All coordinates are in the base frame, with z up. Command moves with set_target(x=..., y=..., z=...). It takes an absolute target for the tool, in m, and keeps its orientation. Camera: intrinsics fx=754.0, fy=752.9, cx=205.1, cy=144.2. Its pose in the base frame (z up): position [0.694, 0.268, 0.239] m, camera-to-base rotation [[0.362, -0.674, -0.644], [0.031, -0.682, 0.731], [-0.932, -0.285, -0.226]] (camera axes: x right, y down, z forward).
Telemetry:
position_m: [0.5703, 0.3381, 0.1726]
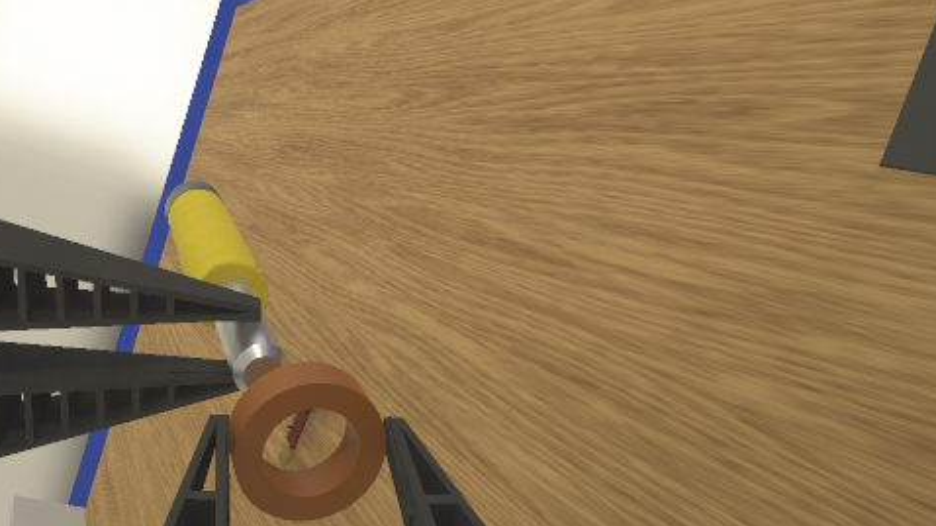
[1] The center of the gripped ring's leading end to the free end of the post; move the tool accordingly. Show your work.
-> Now at [0.5703, 0.3381, 0.1726]
Move by [-0.0101, 0.0164, 0.0029]
x: 0.5703 - 0.0101 = 0.5602
y: 0.3381 + 0.0164 = 0.3545
z: 0.1726 + 0.0029 = 0.1755
Answer: set_target(x=0.5602, y=0.3545, z=0.1755)
